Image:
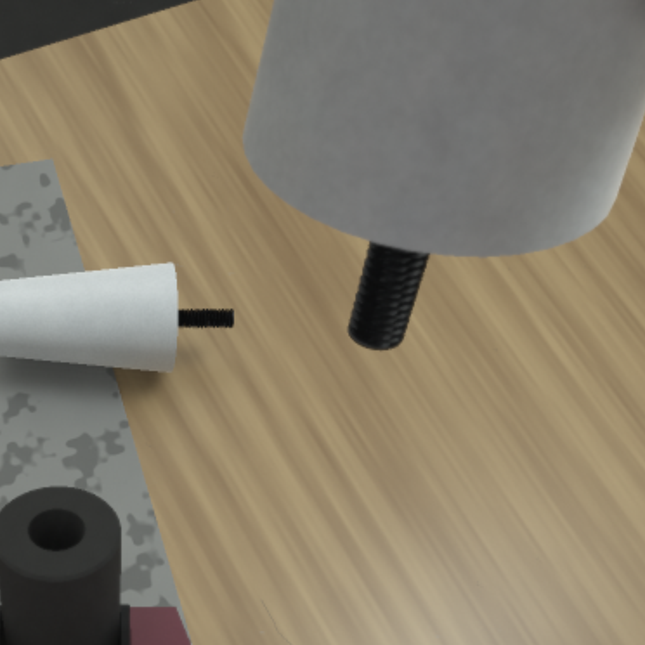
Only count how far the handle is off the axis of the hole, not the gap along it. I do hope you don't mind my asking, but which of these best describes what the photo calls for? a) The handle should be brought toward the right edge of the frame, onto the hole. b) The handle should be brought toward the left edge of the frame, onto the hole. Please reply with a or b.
b
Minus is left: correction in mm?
-33 mm
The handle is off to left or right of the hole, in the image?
Right
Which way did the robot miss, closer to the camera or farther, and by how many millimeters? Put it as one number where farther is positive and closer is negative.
+10 mm
